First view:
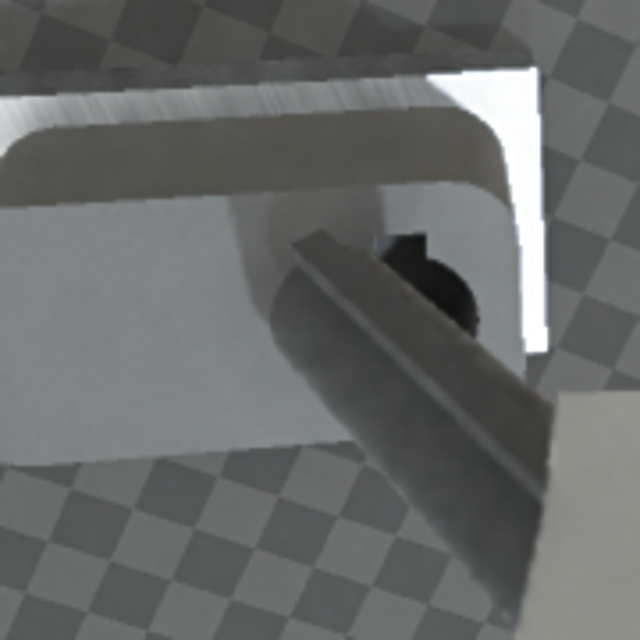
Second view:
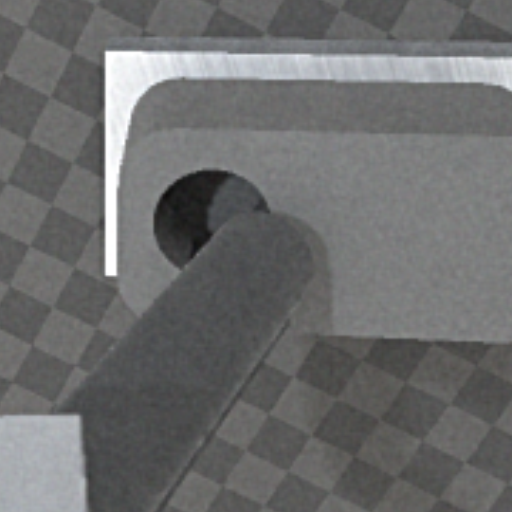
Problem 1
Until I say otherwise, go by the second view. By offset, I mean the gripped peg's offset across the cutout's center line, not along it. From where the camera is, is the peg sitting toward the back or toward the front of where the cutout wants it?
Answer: back
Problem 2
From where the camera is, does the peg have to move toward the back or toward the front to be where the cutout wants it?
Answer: front
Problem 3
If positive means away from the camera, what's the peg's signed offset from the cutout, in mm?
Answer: +5.1 mm
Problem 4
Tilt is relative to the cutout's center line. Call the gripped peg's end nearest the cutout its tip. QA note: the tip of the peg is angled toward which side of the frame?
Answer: Right
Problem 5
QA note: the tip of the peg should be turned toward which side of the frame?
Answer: Left
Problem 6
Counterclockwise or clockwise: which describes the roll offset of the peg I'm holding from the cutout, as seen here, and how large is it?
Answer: Counterclockwise, 16°.
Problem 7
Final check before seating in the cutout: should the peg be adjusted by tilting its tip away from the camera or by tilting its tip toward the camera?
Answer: It should be adjusted by tilting its tip 2° away from the camera.
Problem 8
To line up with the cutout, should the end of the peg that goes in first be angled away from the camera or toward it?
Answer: away
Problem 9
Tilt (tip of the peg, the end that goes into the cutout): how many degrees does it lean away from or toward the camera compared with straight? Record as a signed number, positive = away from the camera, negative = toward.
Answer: -2°
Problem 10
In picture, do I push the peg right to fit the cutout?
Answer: No
